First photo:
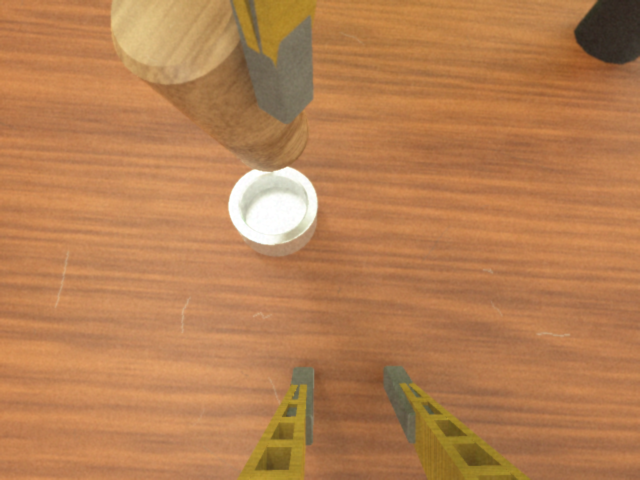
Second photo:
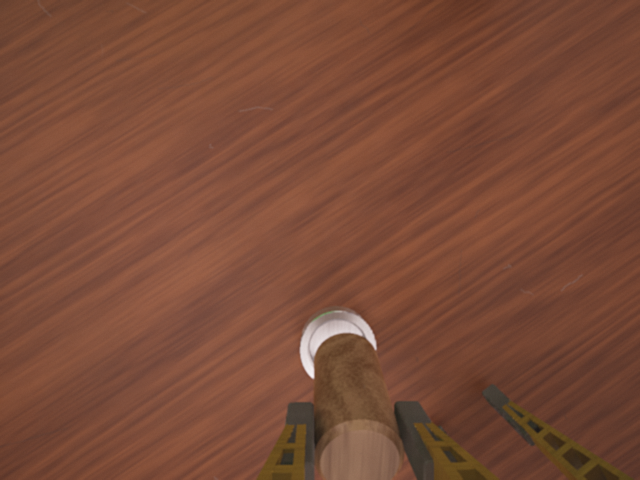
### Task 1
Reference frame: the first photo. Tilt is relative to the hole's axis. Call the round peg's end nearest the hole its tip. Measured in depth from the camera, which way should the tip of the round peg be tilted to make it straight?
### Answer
Toward the camera
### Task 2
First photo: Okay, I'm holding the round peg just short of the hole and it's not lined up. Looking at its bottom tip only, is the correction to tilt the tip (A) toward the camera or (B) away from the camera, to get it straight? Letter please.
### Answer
A
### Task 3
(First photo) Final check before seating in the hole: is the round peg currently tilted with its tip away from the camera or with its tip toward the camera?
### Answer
It is tilted with its tip 12° away from the camera.
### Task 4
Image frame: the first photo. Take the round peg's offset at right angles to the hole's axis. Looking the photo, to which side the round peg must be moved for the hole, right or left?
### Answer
Left
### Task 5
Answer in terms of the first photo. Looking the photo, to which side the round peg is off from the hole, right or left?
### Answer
Right
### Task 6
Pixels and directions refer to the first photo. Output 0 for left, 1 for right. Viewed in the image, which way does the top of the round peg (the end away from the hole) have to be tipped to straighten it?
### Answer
1
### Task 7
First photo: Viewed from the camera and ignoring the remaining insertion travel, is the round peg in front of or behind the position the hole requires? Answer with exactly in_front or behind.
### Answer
behind
